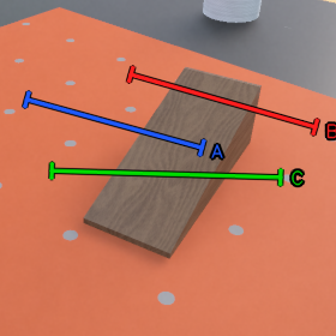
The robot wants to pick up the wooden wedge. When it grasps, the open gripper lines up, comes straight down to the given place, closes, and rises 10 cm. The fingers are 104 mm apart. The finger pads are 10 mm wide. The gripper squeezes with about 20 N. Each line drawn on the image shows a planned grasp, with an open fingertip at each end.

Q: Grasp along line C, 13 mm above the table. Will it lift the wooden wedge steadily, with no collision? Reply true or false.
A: false
